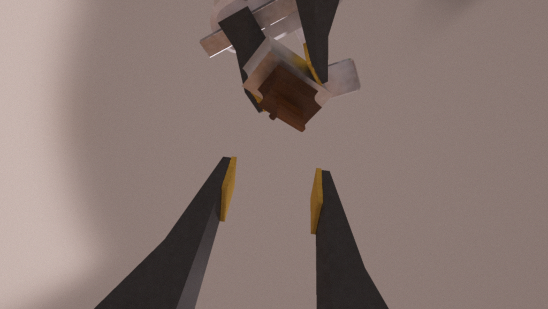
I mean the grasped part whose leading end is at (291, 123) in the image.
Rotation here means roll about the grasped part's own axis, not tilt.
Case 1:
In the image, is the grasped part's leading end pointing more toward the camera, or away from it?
Toward
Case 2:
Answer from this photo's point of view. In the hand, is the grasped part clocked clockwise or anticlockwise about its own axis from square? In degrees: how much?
25° anticlockwise
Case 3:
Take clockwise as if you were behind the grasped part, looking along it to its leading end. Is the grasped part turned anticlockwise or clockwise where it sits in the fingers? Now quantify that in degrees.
25° clockwise
